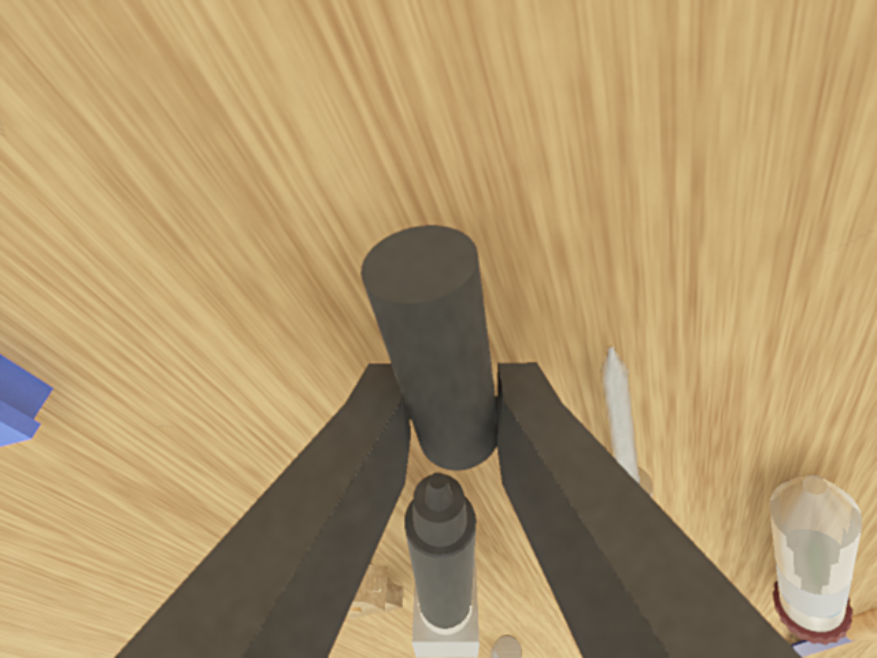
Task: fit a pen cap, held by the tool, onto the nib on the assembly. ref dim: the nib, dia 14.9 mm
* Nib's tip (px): (437, 480)
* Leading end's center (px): (459, 433)
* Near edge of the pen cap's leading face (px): (460, 471)
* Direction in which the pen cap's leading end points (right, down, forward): [0.15, 0.67, 0.73]
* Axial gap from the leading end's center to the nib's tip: 17.6 mm
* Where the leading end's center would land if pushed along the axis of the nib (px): (459, 471)
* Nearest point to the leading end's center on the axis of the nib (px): (435, 443)

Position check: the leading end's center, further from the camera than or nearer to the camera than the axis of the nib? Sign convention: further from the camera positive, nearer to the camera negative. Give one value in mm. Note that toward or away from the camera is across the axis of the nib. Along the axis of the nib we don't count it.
2.2

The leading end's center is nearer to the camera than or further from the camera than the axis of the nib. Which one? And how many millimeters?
2.2 mm further

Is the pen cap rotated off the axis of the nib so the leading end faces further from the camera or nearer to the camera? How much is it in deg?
0°

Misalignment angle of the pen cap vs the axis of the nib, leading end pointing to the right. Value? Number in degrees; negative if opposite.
7

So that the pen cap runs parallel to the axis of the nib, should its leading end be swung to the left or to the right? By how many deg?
7° left
